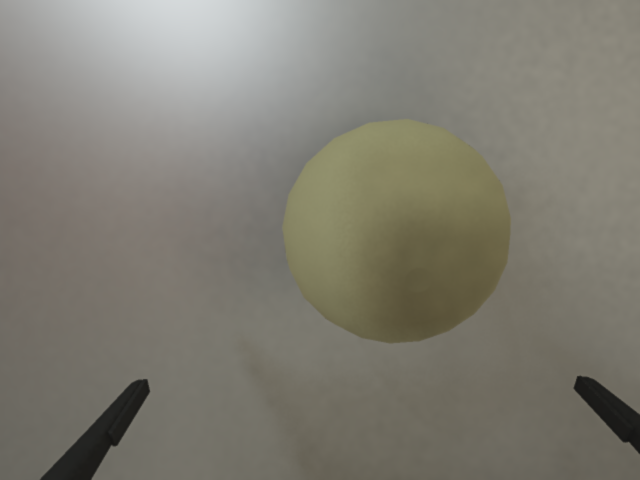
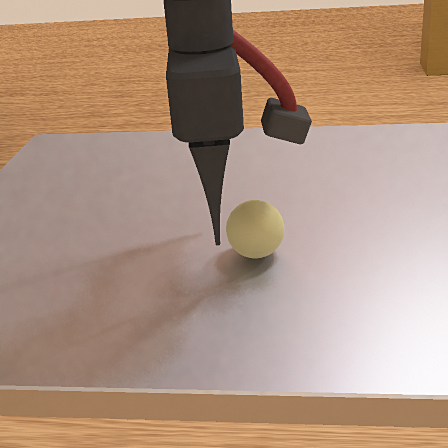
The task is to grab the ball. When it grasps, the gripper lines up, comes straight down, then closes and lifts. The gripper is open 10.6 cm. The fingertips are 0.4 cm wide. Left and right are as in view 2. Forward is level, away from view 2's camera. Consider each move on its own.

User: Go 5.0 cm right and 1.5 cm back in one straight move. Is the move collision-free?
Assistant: Yes.

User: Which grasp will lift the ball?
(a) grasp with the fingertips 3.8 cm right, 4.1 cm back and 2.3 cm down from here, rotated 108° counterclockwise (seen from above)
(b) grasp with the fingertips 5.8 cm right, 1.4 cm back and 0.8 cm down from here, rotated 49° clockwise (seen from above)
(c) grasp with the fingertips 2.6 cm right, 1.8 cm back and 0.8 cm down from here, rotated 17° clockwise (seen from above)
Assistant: (c)

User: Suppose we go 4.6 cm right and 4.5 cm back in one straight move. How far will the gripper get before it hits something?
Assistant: About 5.2 cm

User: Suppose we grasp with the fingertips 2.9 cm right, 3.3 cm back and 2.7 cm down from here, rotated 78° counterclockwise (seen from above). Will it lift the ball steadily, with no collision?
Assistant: No

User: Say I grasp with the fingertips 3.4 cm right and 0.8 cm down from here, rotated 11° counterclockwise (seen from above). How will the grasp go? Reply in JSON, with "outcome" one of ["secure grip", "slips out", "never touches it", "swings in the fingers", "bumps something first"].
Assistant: {"outcome": "secure grip"}

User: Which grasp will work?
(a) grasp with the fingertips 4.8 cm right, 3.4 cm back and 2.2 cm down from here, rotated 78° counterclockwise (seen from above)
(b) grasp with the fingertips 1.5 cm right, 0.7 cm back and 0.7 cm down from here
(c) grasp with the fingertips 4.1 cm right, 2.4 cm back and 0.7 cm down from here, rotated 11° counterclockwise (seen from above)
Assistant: (c)
